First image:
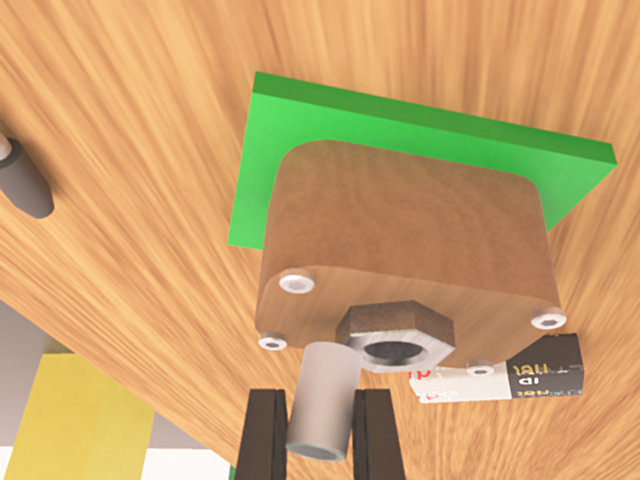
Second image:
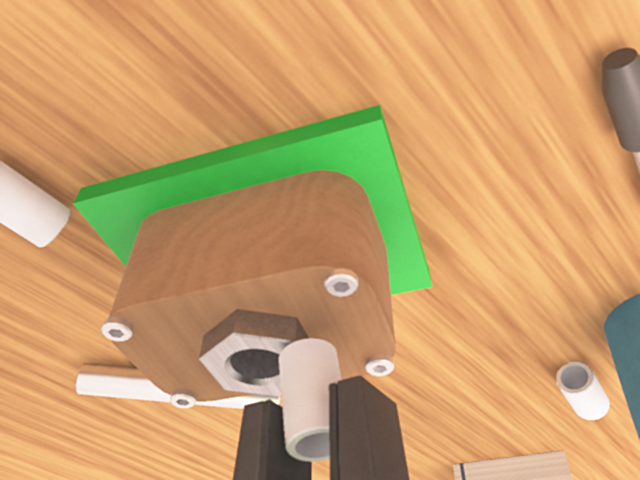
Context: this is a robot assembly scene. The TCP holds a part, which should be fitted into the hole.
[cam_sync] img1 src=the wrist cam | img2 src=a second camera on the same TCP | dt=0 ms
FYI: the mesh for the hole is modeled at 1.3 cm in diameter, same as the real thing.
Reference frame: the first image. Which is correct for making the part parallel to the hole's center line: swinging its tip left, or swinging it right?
left
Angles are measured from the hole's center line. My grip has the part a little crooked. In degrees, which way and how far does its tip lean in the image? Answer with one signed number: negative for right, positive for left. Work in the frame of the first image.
-8°
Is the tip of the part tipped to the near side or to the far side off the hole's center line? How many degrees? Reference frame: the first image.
far side, 2°
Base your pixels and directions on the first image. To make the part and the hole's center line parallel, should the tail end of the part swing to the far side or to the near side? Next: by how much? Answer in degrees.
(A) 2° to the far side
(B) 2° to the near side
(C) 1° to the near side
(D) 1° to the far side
A
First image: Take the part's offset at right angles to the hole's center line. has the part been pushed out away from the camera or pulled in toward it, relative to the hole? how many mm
pulled in toward the camera, 1.5 mm
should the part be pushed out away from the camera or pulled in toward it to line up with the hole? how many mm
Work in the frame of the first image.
pushed out away from the camera, 1.5 mm
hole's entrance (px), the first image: [393, 354]
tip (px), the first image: [333, 354]
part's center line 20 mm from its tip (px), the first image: [315, 447]
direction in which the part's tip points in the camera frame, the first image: [0.19, -0.82, 0.54]
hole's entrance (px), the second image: [257, 367]
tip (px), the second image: [308, 357]
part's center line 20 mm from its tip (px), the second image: [318, 440]
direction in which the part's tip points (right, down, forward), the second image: [-0.12, -0.66, 0.74]
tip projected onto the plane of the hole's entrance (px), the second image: [308, 353]
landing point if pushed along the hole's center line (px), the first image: [333, 350]
